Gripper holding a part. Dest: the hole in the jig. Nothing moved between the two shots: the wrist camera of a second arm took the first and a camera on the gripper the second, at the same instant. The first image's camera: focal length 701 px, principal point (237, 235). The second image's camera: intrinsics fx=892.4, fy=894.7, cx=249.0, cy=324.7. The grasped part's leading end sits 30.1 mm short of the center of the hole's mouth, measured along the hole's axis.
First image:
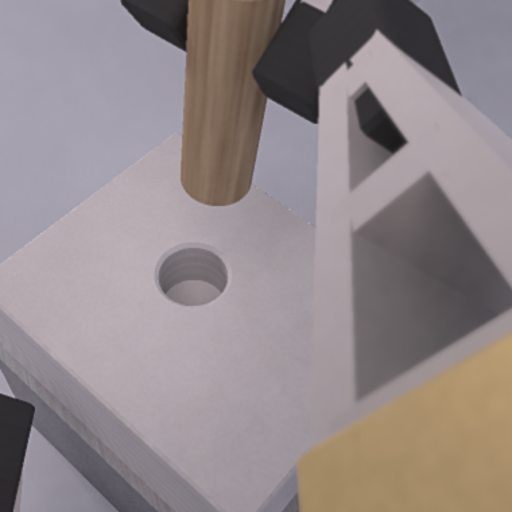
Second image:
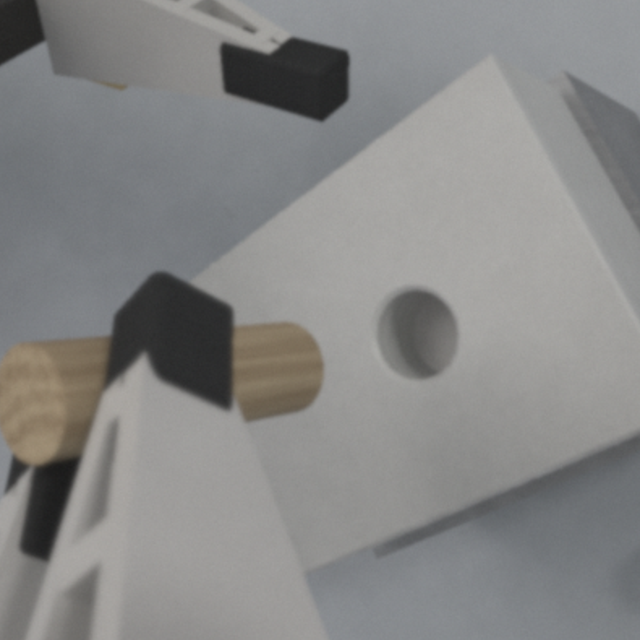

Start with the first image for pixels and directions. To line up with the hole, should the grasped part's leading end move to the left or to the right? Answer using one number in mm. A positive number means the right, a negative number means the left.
-3.9
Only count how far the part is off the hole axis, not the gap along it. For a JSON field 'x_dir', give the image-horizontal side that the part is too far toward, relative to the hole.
right
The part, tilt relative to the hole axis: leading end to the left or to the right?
left
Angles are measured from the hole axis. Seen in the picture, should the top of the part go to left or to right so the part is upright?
left
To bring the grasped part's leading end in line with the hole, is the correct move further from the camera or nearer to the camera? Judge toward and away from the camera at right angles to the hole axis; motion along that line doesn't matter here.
further
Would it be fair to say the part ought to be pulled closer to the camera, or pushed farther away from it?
pushed
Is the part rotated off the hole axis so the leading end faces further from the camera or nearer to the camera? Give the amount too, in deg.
2.2° further
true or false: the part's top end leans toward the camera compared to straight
true
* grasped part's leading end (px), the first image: (216, 177)
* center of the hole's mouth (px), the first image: (193, 273)
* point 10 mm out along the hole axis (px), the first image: (193, 244)
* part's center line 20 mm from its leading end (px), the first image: (226, 88)
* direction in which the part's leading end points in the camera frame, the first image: [-0.10, 0.56, 0.82]
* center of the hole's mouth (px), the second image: (413, 335)
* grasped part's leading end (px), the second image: (287, 367)
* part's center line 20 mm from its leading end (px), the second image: (174, 383)
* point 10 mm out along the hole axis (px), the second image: (380, 337)
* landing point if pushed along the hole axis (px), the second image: (402, 356)
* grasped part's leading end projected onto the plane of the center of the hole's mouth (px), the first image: (212, 277)
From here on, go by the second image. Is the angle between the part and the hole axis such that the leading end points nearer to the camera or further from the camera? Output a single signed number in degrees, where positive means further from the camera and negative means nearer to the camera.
-3.2
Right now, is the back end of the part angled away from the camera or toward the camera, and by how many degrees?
Away from the camera, 3.2 degrees
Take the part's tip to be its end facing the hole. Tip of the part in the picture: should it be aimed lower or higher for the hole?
lower
